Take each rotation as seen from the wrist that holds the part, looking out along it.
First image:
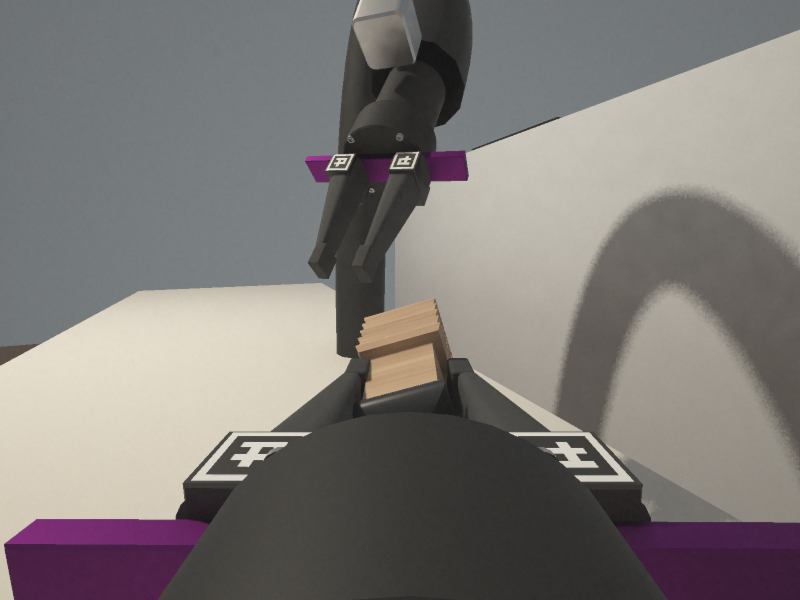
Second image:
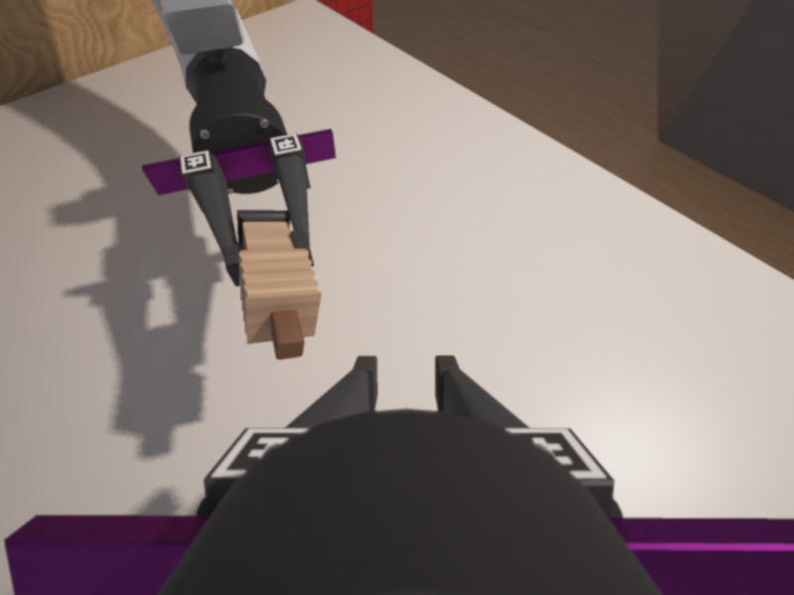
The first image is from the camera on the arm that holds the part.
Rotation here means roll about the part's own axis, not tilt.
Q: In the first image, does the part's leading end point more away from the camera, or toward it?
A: away

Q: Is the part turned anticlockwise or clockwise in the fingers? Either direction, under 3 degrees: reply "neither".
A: anticlockwise

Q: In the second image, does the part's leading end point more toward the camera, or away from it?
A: toward
